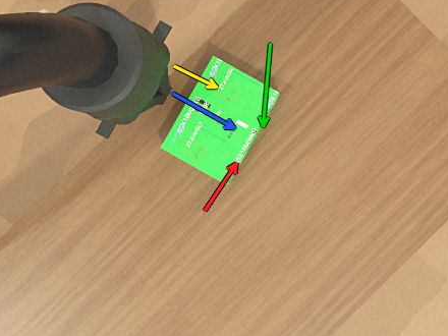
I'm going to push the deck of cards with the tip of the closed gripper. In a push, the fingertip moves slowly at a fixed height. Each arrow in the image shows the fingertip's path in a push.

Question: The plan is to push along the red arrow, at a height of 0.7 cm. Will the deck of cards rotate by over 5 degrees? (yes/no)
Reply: yes

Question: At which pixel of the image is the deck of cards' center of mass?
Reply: (221, 120)

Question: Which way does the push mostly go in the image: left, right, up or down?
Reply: up
